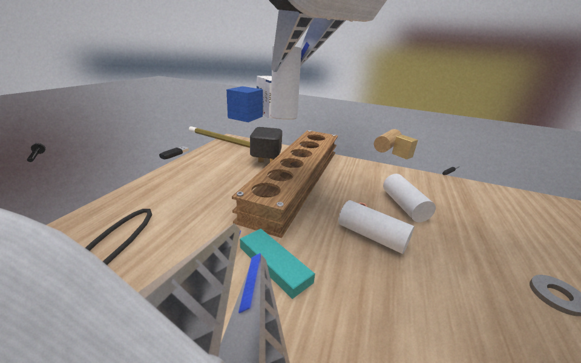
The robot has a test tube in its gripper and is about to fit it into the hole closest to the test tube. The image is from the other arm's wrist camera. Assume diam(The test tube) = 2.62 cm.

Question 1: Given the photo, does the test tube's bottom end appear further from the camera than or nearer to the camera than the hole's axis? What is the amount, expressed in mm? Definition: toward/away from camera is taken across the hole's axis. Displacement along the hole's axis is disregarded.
Unclear from this view: probably between 1.0 mm nearer and 10.0 mm further. A closer look or another angle would help.

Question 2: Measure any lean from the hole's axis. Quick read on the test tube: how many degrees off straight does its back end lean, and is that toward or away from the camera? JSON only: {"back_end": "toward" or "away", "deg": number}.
{"back_end": "away", "deg": 8}

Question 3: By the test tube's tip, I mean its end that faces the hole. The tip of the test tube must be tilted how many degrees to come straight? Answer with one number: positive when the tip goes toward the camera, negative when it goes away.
-8°

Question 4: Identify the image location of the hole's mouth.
(280, 174)

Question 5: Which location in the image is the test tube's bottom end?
(284, 117)

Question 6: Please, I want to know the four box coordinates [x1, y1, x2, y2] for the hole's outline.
[267, 169, 293, 181]

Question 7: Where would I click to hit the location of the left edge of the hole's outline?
(267, 174)

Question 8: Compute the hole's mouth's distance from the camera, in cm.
28.5 cm

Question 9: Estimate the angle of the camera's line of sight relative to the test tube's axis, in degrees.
83

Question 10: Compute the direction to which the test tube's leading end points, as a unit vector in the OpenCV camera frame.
[-0.05, 0.94, 0.34]

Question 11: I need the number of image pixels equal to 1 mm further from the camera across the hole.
0.4

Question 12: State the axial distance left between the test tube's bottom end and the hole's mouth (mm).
60.5

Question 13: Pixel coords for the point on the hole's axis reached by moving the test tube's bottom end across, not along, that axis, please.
(283, 119)

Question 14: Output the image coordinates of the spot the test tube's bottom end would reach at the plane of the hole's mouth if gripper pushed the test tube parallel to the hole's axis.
(281, 173)
